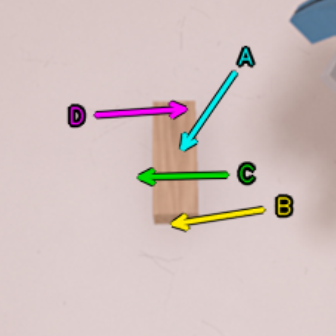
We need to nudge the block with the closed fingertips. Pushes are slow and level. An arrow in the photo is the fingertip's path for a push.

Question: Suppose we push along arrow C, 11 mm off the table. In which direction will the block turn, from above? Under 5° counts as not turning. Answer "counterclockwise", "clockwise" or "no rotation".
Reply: clockwise
